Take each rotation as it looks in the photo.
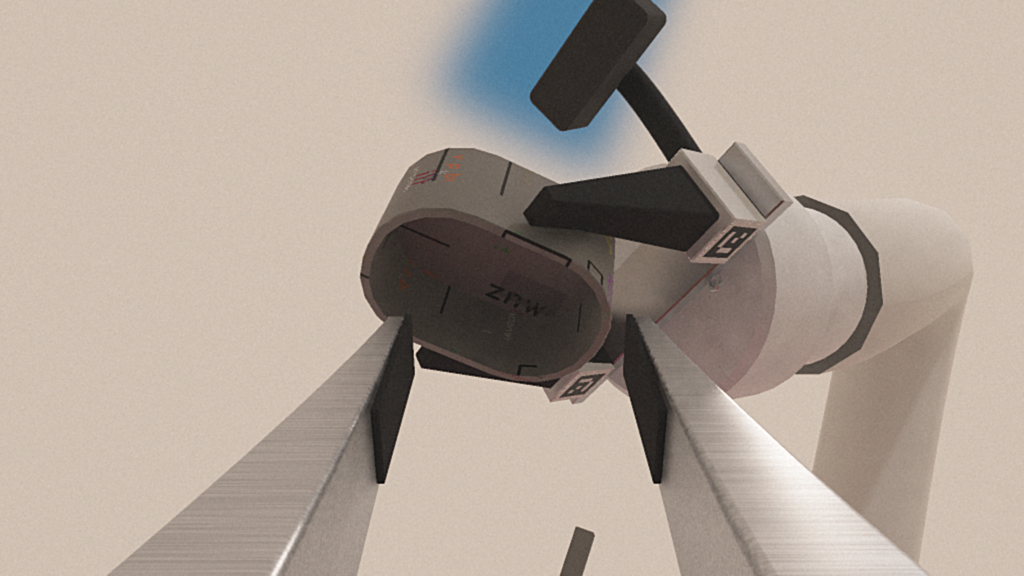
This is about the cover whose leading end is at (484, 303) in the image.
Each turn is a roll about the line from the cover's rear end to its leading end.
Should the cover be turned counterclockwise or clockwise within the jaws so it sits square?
clockwise
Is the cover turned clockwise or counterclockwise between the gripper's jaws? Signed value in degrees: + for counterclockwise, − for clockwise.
8
